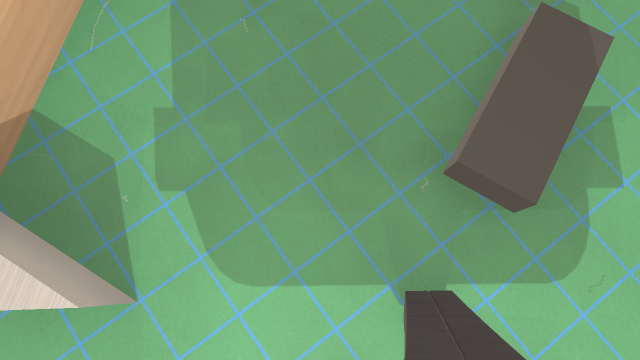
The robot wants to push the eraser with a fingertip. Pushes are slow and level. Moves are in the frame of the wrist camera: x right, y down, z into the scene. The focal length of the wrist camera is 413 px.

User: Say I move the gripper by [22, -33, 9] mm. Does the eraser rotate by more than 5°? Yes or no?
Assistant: No
